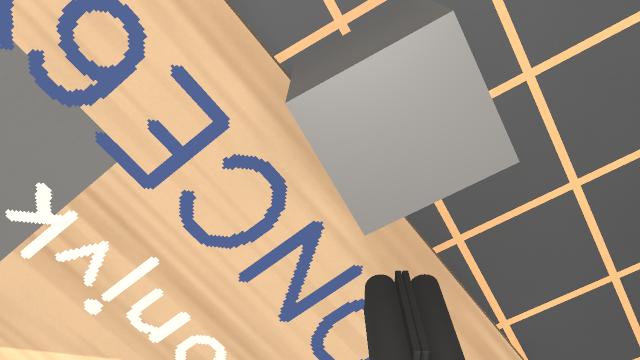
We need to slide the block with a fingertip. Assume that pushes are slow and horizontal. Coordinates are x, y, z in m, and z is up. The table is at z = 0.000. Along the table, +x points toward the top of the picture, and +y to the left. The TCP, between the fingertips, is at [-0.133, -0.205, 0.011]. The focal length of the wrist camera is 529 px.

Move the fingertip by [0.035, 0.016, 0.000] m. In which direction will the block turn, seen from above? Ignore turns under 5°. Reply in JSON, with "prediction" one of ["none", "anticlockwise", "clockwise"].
{"prediction": "clockwise"}

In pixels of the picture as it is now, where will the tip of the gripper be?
[329, 146]

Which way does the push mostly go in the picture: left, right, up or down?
up

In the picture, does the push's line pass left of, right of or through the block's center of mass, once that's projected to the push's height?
Left of it

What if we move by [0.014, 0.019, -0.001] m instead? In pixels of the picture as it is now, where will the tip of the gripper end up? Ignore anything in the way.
[313, 238]

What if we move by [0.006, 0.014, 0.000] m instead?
[336, 270]

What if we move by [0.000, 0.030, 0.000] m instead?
[261, 295]
